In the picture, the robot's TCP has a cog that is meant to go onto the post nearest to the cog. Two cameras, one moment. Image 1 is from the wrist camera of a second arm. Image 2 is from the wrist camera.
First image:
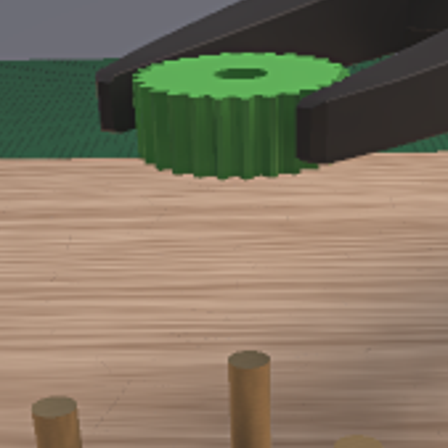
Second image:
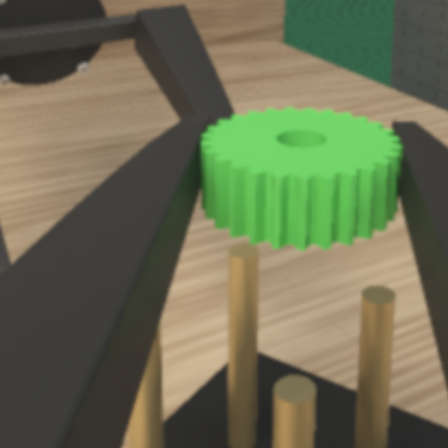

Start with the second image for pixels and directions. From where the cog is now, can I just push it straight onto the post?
Yes. It's lined up and straight, so guide it straight on.
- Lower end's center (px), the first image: [243, 149]
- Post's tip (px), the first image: [248, 359]
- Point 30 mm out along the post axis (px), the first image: [245, 218]
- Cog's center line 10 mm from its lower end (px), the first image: [241, 93]
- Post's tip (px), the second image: [294, 389]
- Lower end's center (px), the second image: [299, 201]
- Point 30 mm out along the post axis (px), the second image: [298, 261]
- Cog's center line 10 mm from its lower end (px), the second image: [301, 154]
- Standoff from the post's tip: 43.0 mm
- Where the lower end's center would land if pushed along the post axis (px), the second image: [294, 388]
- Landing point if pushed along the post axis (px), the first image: [248, 359]
